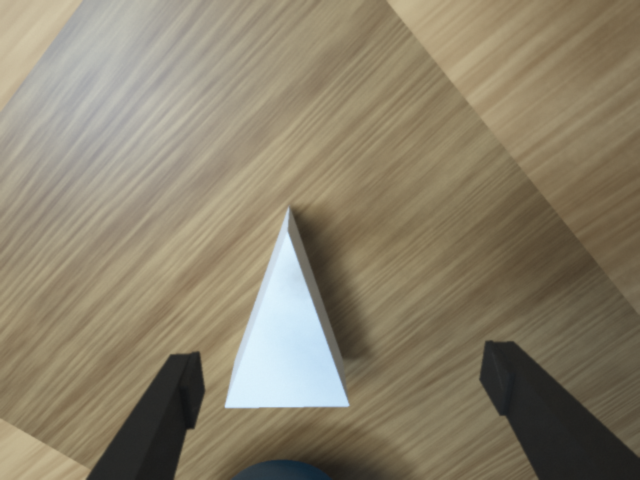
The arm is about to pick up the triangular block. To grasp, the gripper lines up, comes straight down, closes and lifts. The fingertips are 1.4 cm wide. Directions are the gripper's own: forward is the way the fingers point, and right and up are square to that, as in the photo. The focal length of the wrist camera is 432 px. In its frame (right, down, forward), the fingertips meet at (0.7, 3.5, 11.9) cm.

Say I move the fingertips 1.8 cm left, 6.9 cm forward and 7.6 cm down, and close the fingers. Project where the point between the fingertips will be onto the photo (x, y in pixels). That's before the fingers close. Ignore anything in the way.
(292, 403)

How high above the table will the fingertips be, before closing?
1.8 cm

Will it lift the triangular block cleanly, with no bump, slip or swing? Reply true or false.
false

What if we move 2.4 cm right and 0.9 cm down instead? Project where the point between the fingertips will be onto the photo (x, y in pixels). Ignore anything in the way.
(426, 386)

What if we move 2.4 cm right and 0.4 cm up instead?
(432, 348)

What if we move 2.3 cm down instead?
(343, 428)
